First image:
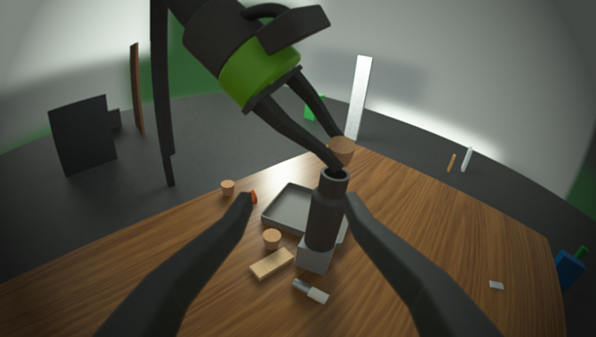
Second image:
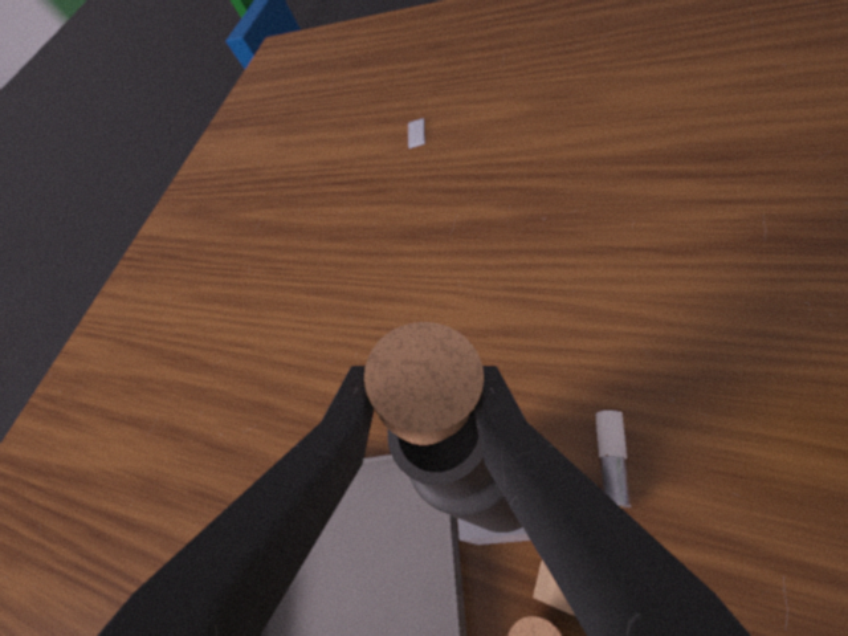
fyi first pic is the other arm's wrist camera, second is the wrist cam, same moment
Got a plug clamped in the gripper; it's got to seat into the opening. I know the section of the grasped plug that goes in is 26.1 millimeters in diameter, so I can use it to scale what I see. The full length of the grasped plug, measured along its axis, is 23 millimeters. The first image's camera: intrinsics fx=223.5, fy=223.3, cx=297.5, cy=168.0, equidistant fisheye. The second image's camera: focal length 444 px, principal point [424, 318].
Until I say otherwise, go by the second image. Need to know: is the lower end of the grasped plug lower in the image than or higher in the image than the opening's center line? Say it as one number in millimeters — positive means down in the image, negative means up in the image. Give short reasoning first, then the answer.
Leading end at [423, 406], opening at [437, 427]
Gap along the axis ≈ 15.9 mm
Pushed straight in, it lands at [440, 422]
Its miss has a component of 5.1 px up in the image
Scale that way ≈ 3.23 px/mm
Offset = 5.1 / 3.23 = 1.6 mm
=> -1.6
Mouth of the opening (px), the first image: [335, 173]
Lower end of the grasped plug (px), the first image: [339, 161]
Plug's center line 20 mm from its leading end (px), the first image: [341, 146]
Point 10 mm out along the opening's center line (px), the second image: [427, 418]
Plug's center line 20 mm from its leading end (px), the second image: [423, 378]
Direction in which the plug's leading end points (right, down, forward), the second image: [0.00, 0.50, 0.86]
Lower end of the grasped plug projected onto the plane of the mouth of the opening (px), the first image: [336, 173]

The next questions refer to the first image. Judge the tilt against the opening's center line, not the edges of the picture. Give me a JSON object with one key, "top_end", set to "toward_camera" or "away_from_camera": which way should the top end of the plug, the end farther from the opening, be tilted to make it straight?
{"top_end": "away_from_camera"}
